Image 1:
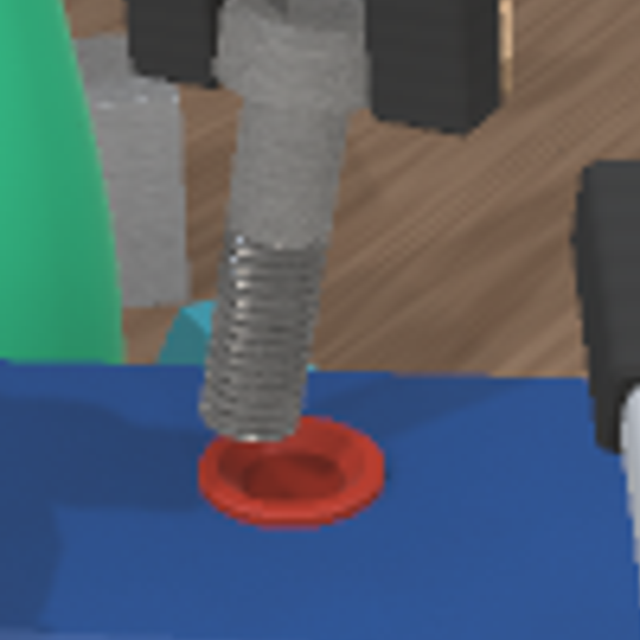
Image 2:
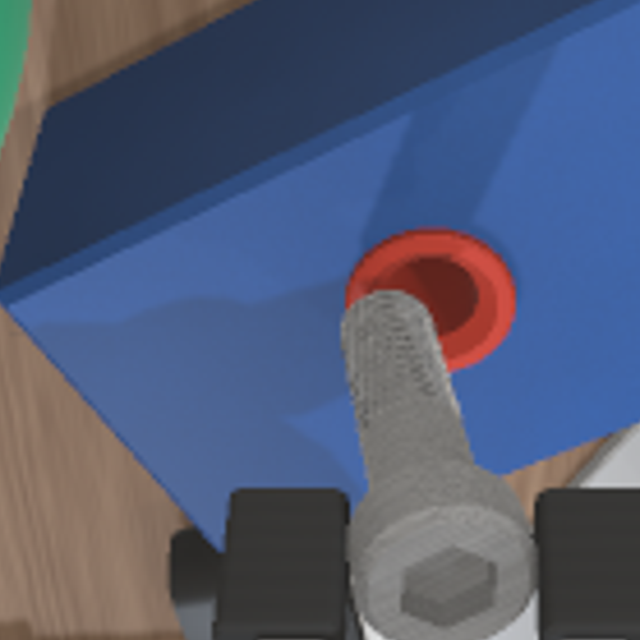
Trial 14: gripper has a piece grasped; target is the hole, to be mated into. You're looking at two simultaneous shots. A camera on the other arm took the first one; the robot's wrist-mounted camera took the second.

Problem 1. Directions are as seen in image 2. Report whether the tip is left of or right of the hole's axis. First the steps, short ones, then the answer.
Tip at (386, 330), hole at (431, 309)
Gap along the axis ≈ 3.4 mm
Pushed straight in, it lands at (386, 310)
Its miss has a component of 45.0 px left
Scale that way ≈ 9.54 px/mm
Offset = 45.0 / 9.54 = 4.7 mm
Final answer: Left
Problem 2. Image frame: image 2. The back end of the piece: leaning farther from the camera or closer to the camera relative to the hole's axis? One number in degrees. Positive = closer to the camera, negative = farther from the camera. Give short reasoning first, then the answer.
Tip at (386, 330)
30 mm back along its center line: (428, 501)
If it were straight, that would be at (391, 534)
The difference has a component of 27.9 px closer to the camera
At about 8.13 px/mm, that's 27.9 / 8.13 = 3.4 mm
Its back end leans asin(3.4 / 30) = 7° that way, so its tip points farther from the camera
Final answer: +7
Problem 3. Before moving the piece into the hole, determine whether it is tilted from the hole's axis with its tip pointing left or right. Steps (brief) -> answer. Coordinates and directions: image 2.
Tip at (386, 330)
30 mm back along its center line: (428, 501)
If it were straight, that would be at (391, 534)
The difference has a component of 38.6 px right
At about 11.31 px/mm, that's 38.6 / 11.31 = 3.4 mm
Its back end leans asin(3.4 / 30) = 7° that way, so its tip points left
Final answer: Left
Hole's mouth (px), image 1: (291, 462)
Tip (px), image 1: (249, 418)
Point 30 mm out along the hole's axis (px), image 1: (285, 178)
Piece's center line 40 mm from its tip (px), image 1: (308, 26)
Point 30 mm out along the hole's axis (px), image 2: (442, 506)
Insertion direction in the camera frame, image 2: [-0.04, -0.71, 0.70]
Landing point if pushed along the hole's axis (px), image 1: (250, 449)
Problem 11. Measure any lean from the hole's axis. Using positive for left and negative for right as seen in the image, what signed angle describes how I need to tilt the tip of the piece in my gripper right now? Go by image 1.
-9°
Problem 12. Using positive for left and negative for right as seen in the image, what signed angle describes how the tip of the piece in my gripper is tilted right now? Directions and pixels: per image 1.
9°
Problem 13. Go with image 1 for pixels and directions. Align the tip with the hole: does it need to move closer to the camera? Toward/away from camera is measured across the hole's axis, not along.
Yes
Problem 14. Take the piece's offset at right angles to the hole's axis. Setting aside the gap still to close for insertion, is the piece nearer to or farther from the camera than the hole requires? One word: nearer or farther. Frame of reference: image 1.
farther
